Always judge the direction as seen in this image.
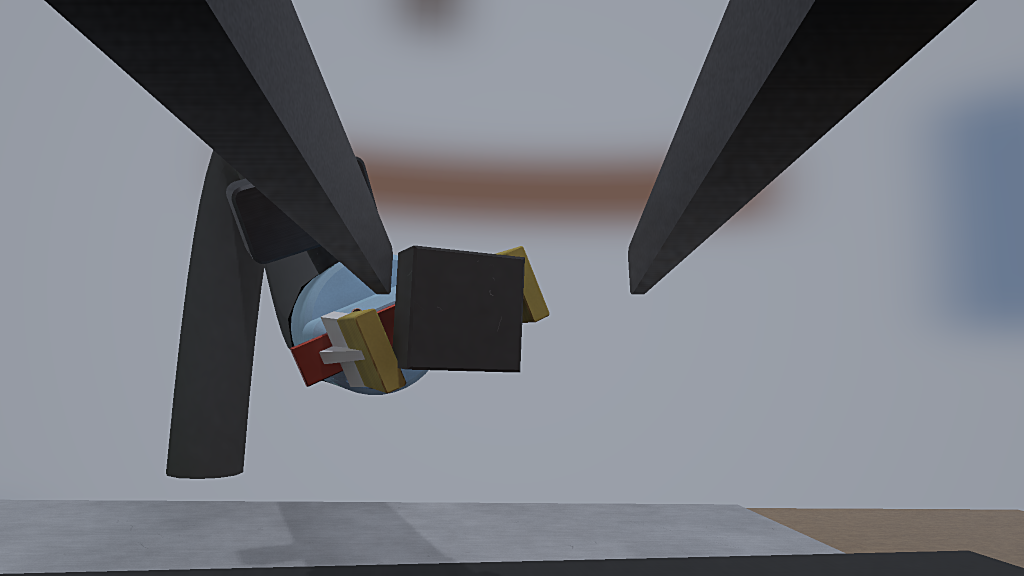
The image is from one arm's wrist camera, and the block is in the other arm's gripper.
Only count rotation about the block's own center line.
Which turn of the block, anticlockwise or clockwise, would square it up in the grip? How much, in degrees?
27° anticlockwise
